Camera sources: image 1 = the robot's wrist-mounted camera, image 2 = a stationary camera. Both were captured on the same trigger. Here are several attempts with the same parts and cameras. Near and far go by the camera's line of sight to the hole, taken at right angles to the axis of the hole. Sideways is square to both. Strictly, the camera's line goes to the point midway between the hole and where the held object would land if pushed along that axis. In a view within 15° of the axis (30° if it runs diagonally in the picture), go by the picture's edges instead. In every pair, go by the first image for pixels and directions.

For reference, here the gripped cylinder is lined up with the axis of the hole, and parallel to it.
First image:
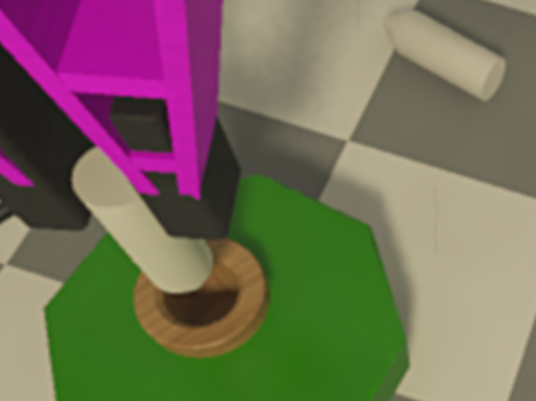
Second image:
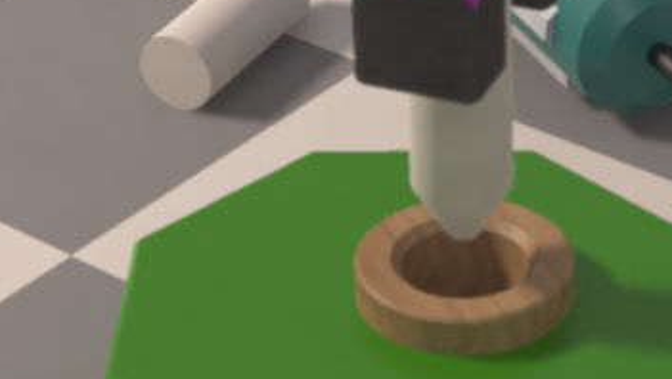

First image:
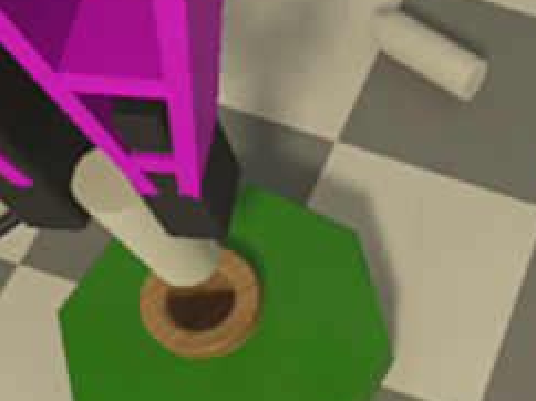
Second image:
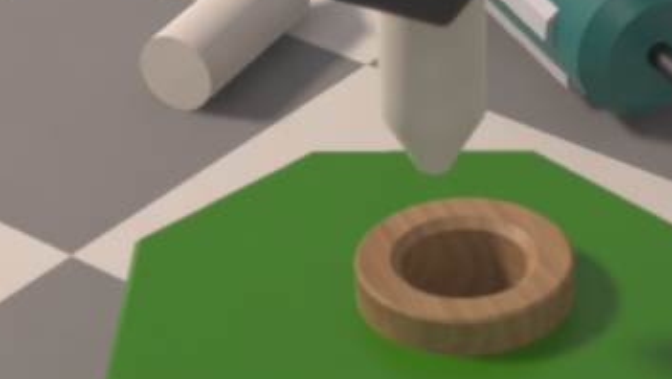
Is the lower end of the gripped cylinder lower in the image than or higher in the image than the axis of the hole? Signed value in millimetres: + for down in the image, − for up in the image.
1.1
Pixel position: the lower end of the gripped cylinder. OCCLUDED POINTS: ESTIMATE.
(201, 272)
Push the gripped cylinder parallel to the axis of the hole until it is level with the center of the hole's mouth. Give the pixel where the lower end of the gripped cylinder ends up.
(226, 301)

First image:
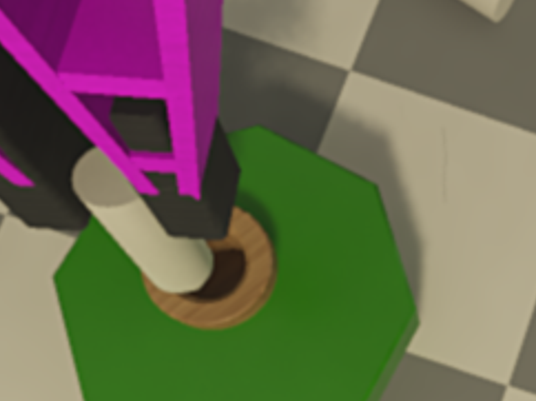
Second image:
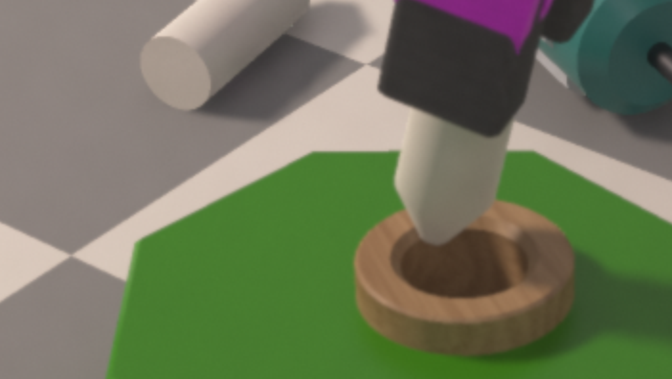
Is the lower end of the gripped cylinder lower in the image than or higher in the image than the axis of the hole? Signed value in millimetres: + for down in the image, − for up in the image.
4.2
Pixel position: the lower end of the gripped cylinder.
(193, 281)
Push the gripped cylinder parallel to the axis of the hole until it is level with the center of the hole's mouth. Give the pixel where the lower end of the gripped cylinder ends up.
(195, 282)
